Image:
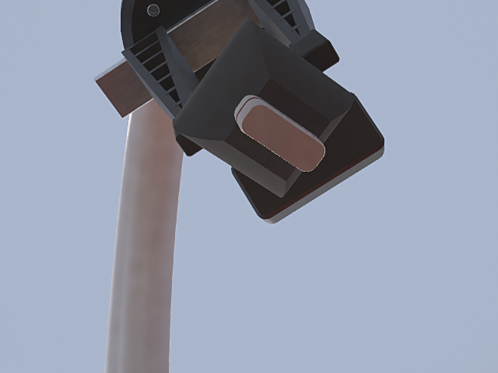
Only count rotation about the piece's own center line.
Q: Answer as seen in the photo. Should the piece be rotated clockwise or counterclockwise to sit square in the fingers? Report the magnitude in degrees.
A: 22.1° clockwise
